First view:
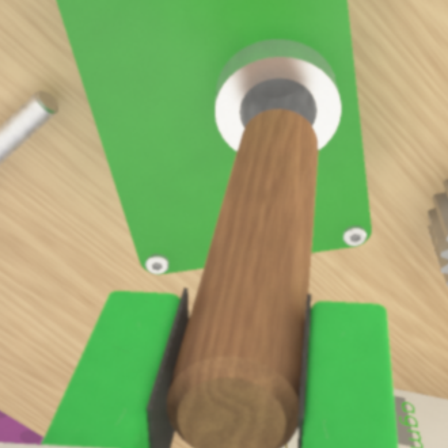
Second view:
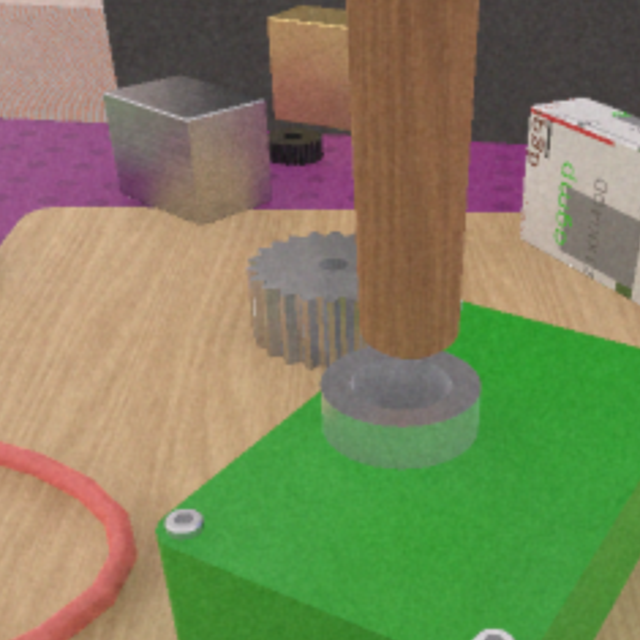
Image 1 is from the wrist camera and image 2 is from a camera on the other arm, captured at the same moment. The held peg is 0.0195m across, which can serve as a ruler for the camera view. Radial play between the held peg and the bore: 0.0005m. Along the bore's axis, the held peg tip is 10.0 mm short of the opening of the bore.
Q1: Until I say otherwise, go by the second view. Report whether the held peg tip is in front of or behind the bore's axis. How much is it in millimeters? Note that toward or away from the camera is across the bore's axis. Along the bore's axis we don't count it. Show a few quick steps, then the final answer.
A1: The second view: tip at (409, 333), bore at (401, 383)
The first view: tip at (280, 141), bore at (278, 112)
Let g be the gap along the axis, d the offset away from the second view's camera, and s the offset to the right in the second view
s ≈ 1.5 mm
In the second view it looks 9.6 mm out along the axis: 0.86 g + 0.51 d = 9.6
In the first view it looks -0.2 mm across the axis (right is positive): 0.55 d - 0.84 s = -0.2
Solving: g = 10.0 mm, d = 1.9 mm
Answer: 1.9 mm behind
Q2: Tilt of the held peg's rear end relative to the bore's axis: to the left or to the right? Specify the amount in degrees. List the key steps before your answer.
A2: Tip at (409, 333)
50 mm back along its center line: (411, 79)
If it were straight, that would be at (413, 57)
The difference has a component of 1.3 px to the left
At about 6.26 px/mm, that's 1.3 / 6.26 = 0.2 mm
Its rear end leans asin(0.2 / 50) = 0° that way
Answer: 0 degrees
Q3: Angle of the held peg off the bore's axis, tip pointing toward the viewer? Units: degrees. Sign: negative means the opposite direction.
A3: -12
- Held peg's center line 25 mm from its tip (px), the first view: (271, 188)
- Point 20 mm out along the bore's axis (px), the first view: (282, 156)
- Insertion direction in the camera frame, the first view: [-0.06, -0.53, 0.85]
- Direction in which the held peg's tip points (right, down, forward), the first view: [0.06, -0.39, 0.92]
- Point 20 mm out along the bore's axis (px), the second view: (401, 290)
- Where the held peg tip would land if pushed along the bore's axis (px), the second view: (408, 378)
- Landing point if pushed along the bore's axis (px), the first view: (278, 120)
